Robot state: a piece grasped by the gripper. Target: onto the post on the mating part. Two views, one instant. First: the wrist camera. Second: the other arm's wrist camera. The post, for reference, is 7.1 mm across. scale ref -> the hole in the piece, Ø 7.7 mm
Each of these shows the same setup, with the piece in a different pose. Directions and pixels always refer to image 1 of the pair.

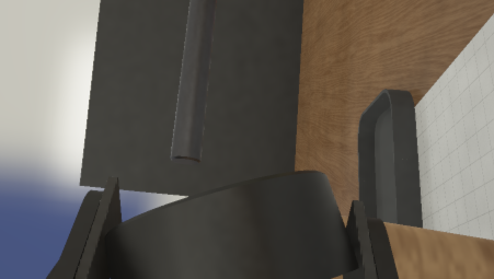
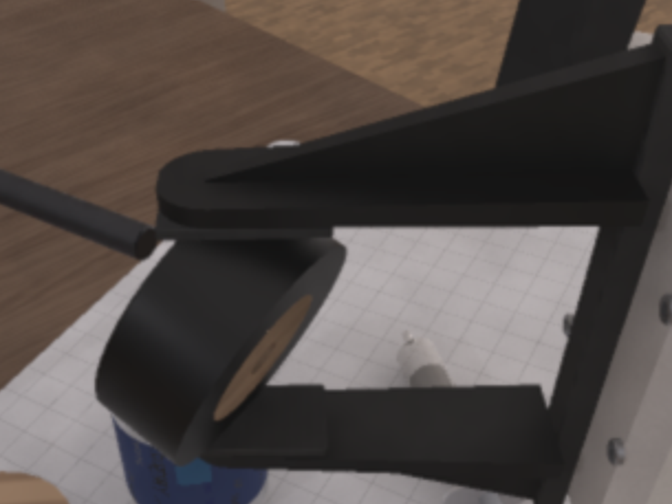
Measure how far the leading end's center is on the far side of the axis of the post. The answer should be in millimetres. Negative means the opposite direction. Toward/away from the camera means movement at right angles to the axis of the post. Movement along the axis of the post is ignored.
+1

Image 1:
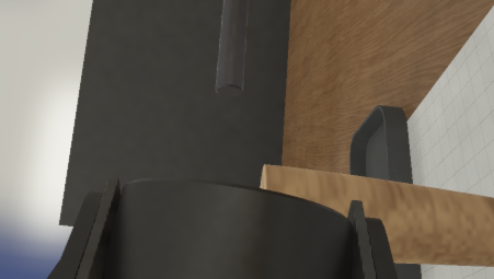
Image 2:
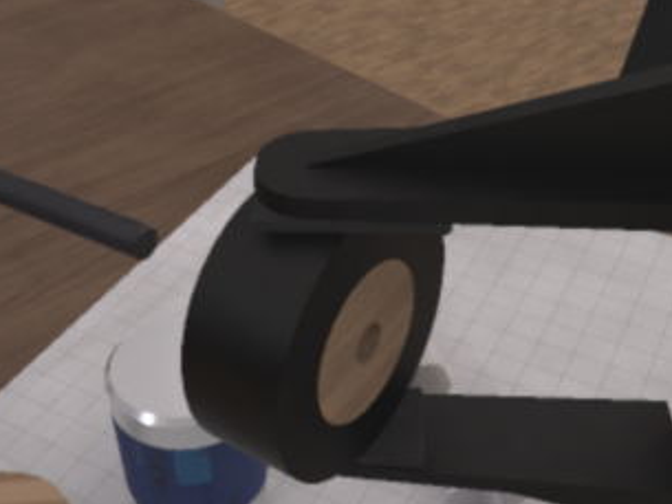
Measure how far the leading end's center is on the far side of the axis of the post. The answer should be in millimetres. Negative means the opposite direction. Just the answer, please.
0

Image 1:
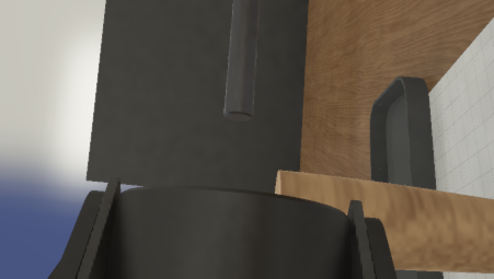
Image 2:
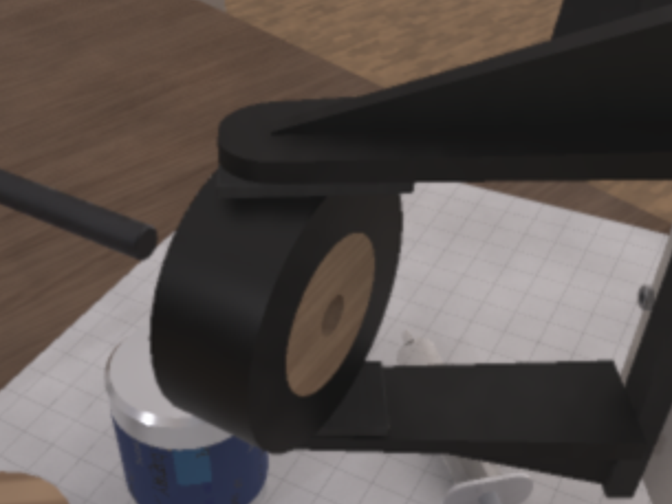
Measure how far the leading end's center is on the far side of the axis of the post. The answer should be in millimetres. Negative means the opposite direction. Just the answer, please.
0
